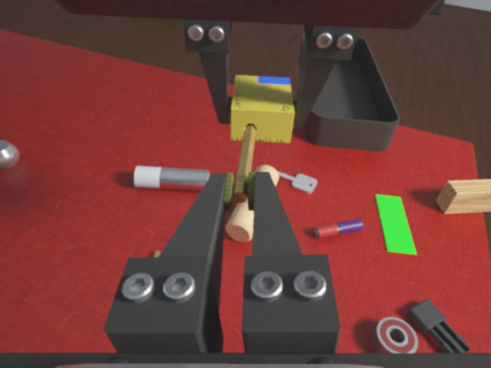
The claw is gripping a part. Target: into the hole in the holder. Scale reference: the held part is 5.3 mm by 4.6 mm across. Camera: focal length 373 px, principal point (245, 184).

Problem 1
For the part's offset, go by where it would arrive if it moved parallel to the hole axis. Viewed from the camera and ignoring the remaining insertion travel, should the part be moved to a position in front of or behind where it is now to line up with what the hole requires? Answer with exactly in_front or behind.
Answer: behind
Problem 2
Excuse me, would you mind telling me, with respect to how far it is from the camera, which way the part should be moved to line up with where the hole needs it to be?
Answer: Farther from the camera
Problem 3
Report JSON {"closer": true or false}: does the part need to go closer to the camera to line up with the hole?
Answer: {"closer": false}
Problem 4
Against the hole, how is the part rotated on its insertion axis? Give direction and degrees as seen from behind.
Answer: Anticlockwise 12°
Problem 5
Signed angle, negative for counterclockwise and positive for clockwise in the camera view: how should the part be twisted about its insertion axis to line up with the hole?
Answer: 12°
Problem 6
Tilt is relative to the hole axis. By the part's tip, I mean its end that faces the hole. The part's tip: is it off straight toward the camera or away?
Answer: Away, by 10°.
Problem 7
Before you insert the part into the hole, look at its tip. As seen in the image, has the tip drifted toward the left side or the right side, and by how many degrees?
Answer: The right side, 2 degrees
